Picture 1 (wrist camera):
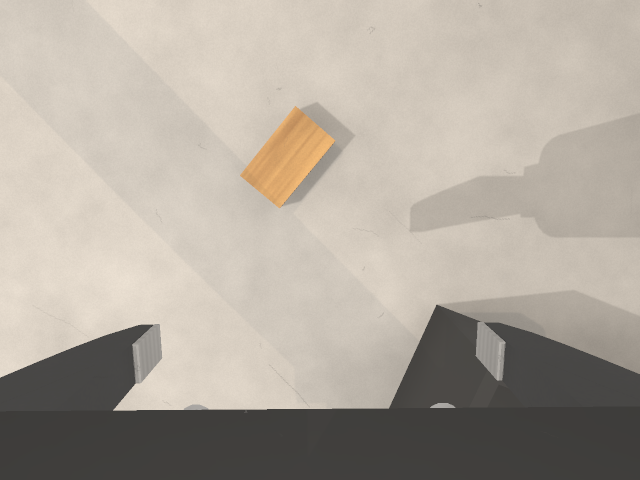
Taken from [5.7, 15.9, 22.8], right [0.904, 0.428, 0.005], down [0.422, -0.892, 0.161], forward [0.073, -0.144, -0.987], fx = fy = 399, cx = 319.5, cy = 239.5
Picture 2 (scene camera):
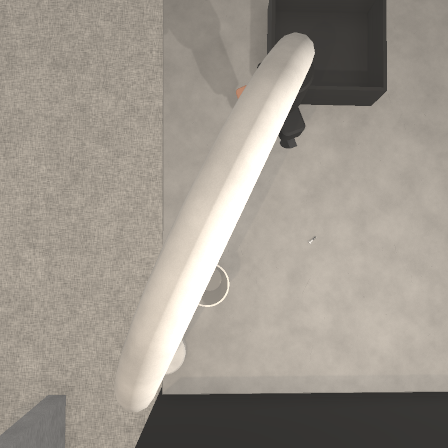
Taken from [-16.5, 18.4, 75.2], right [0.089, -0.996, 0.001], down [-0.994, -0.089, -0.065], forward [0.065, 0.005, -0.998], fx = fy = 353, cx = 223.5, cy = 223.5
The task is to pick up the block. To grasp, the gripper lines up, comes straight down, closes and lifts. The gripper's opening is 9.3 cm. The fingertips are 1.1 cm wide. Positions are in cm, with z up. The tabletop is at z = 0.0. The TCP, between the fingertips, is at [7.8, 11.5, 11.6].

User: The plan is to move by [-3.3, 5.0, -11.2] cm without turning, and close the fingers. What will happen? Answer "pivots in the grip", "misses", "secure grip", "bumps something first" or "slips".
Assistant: secure grip

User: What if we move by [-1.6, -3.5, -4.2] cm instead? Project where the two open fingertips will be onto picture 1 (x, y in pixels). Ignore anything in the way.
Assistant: [132, 356] and [360, 354]

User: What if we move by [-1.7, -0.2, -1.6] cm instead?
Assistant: [131, 306] and [409, 304]

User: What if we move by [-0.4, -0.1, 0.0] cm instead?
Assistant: [147, 338] and [462, 336]

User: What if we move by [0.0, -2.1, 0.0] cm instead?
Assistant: [135, 400] and [442, 398]
